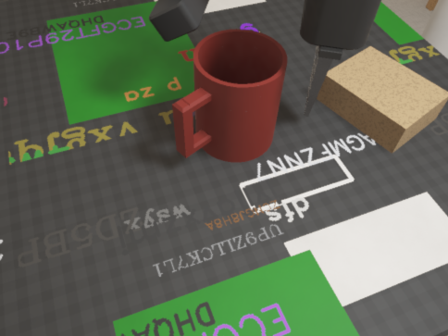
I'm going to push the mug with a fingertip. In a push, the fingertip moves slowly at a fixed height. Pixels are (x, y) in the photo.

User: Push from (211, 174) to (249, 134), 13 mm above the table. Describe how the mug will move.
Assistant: It slides, and turns counterclockwise by about 40° (seen from above).
